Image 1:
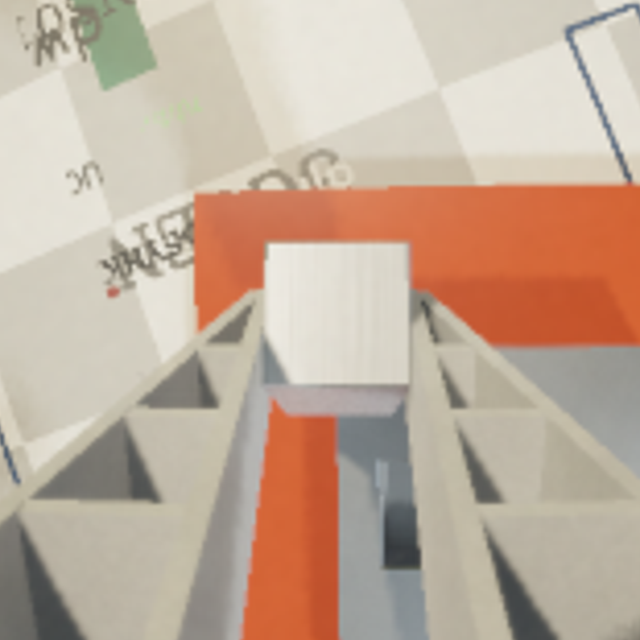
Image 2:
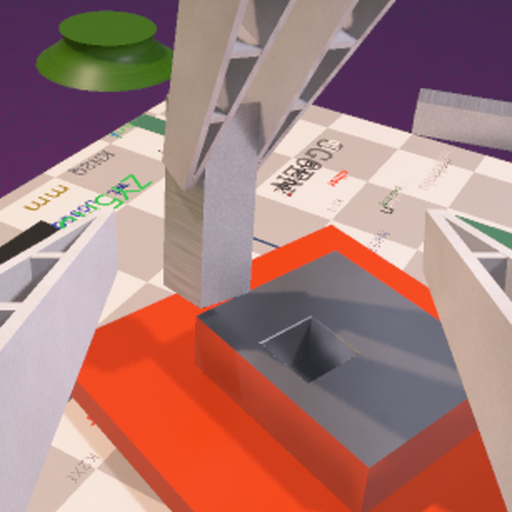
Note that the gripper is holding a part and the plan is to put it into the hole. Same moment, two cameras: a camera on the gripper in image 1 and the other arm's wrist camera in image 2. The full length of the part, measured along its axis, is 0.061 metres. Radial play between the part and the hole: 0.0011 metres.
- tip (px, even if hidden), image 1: (340, 364)
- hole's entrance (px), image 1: (434, 516)
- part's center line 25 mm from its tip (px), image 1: (339, 347)
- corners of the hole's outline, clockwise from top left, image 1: (380, 462), (489, 462), (488, 568), (381, 568)
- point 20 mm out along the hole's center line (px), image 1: (429, 537)
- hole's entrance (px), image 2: (310, 347)
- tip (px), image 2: (206, 289)
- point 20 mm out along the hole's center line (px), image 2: (316, 296)
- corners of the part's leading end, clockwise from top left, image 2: (165, 286), (211, 272), (247, 292), (200, 308)
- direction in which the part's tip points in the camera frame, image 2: [-0.06, 0.93, 0.36]
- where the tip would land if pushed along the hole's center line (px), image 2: (205, 316)
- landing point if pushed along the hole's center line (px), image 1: (347, 361)
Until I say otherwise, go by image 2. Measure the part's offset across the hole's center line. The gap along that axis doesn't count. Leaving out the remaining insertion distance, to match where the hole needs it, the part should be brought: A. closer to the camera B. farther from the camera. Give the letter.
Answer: A
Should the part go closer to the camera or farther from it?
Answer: Closer
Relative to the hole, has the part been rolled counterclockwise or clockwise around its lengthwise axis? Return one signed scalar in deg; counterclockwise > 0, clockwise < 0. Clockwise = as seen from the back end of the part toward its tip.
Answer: 0.0
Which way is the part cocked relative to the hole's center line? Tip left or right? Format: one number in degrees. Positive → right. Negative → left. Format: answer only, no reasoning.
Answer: 0.6
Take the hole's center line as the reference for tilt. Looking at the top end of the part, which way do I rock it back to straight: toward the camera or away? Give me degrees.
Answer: Toward the camera, 11.8°
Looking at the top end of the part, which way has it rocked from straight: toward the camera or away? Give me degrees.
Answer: Away from the camera, 11.8°
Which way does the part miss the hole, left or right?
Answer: left
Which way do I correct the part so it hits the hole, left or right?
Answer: right
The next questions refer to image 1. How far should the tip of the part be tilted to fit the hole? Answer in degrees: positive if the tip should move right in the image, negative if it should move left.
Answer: +7.4°
